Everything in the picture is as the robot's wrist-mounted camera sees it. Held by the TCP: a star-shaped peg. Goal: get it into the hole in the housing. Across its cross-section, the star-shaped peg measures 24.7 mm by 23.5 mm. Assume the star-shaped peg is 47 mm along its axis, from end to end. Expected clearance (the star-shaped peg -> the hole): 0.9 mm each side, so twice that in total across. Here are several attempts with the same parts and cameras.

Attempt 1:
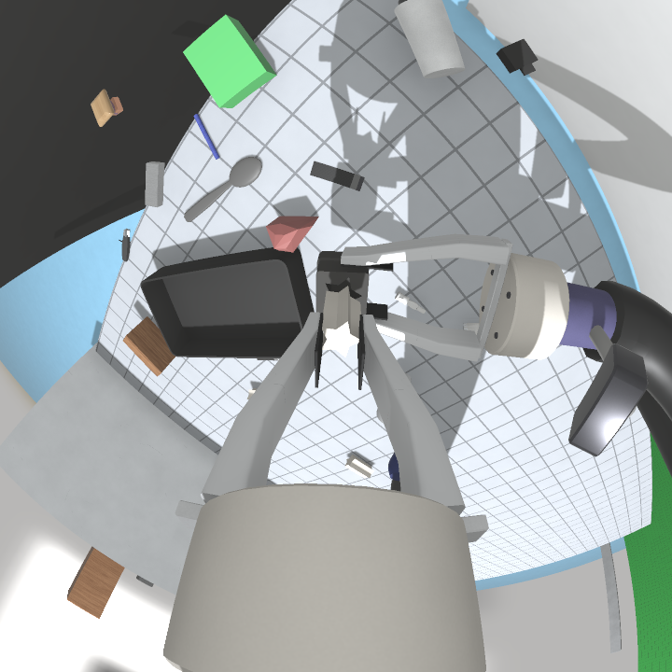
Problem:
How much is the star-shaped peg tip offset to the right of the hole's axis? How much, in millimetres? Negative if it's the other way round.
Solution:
0.0
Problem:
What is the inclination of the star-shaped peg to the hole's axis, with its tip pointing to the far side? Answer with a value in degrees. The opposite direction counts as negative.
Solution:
0
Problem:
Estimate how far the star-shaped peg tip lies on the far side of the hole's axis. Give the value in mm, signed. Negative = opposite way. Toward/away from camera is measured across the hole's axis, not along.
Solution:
0.0
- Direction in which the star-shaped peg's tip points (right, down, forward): [0.04, -0.55, 0.83]

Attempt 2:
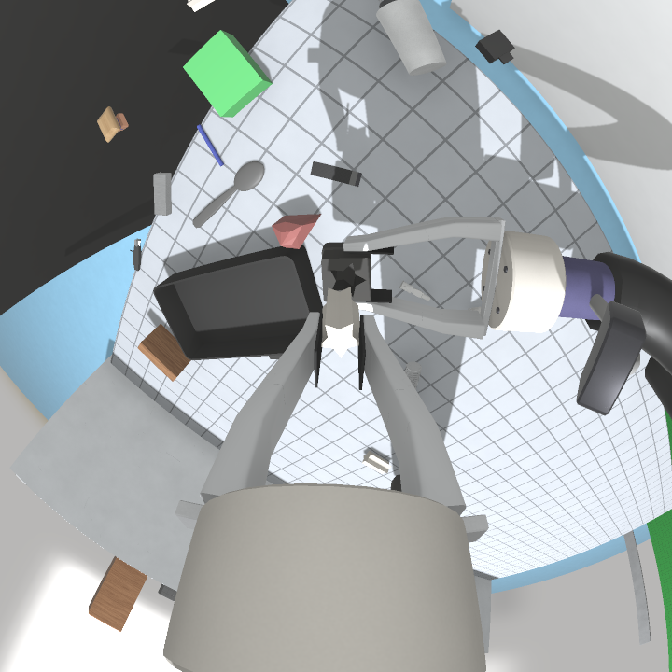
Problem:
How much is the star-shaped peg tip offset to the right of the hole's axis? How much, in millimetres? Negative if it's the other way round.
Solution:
-4.0
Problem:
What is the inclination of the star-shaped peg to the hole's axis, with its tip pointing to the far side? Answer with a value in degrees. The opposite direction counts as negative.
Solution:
-2
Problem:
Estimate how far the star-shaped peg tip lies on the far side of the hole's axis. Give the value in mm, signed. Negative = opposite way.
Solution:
5.0
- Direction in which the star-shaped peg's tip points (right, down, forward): [0.01, -0.56, 0.83]

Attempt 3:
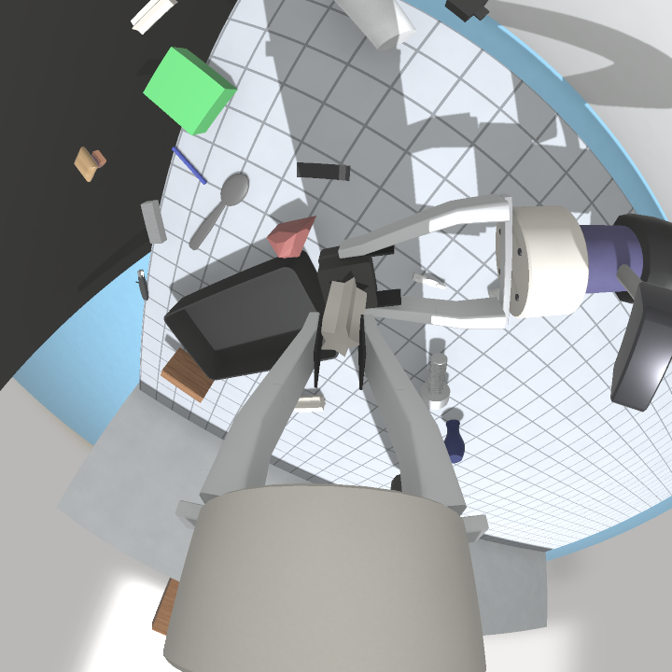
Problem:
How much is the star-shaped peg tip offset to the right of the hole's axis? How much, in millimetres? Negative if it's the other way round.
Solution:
-0.3
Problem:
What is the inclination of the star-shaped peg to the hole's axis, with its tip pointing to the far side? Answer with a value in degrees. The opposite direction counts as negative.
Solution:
-11
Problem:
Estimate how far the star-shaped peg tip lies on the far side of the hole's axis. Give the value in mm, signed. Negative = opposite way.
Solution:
-2.3
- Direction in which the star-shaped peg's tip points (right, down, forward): [0.14, -0.71, 0.69]

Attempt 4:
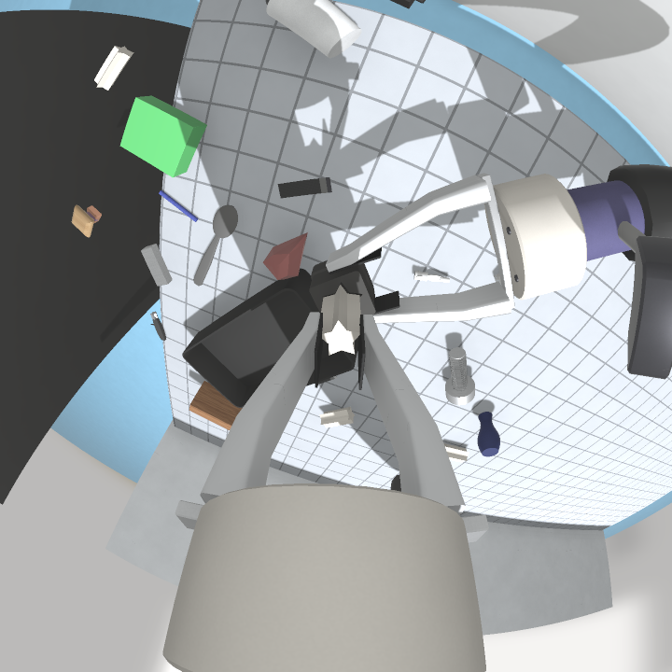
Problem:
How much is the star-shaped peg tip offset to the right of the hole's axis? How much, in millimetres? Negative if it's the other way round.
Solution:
-0.7
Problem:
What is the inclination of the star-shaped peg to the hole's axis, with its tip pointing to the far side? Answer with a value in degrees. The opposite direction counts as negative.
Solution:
0
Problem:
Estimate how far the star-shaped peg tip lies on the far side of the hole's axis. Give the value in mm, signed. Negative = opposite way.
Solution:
-0.5
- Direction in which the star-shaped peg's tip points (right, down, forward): [0.03, -0.55, 0.83]

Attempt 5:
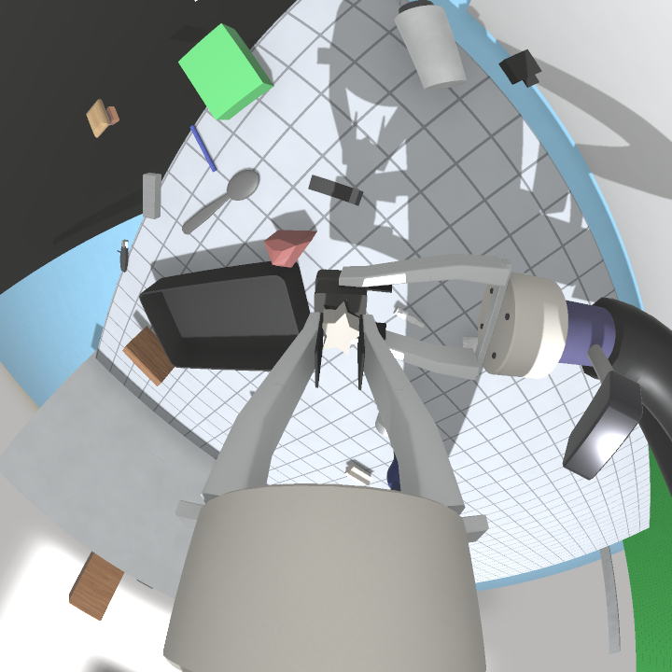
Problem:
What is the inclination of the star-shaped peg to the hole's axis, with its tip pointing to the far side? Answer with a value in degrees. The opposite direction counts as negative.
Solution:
19
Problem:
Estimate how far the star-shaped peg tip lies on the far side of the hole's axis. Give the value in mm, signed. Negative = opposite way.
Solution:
-0.4
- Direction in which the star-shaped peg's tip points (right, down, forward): [0.01, -0.24, 0.97]

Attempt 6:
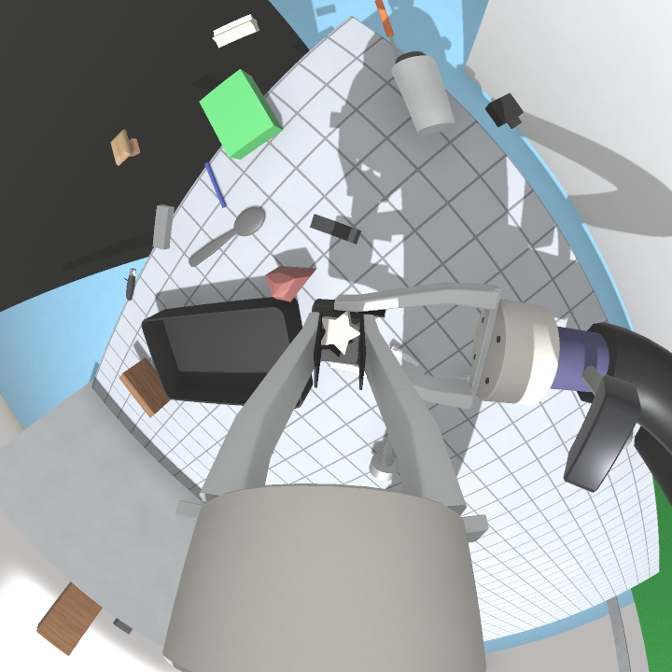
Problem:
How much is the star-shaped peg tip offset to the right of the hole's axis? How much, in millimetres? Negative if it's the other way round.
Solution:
5.2
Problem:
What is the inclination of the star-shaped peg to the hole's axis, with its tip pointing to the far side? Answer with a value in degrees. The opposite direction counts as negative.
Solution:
17
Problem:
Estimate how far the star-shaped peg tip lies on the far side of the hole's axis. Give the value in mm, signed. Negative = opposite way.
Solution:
-11.9
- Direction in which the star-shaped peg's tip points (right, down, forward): [0.07, -0.08, 0.99]

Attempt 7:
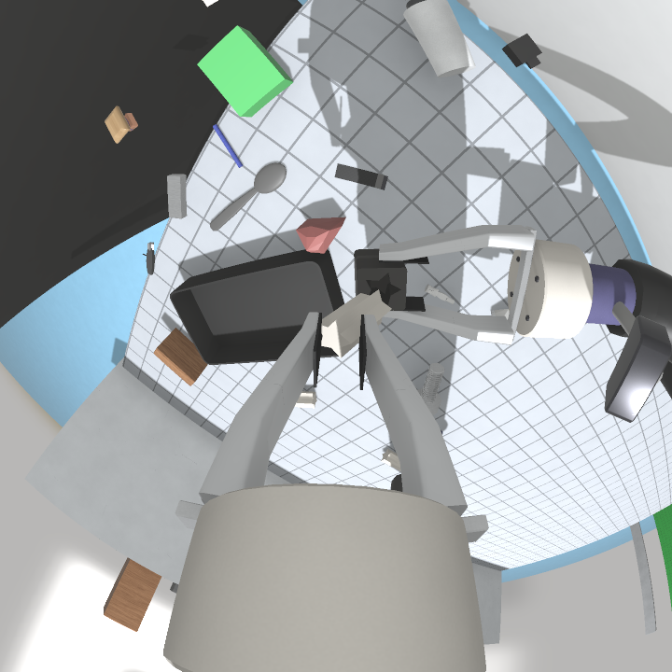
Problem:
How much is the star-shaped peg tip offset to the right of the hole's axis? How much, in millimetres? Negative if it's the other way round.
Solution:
-6.9
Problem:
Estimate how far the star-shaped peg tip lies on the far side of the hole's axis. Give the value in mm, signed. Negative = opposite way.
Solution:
-2.7
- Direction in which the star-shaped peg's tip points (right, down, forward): [0.60, -0.46, 0.66]
